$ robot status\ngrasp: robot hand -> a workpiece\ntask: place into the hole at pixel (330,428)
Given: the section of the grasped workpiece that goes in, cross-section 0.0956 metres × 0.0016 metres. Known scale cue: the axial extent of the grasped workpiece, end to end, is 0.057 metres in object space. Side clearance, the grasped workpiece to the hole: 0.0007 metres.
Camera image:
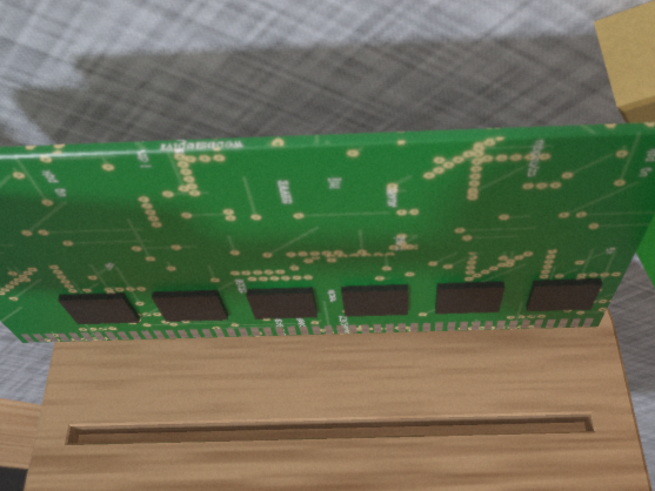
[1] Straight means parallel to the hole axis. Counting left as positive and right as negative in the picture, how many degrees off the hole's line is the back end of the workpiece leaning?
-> 2.1°
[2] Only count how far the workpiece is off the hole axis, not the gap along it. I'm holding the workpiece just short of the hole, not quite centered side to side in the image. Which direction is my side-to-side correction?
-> Rightward.
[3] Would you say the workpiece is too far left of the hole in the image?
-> Yes
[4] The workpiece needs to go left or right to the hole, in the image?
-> Right
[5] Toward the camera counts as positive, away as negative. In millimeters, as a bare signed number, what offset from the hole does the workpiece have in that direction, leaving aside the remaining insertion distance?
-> -9
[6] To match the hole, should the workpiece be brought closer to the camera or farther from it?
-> Closer
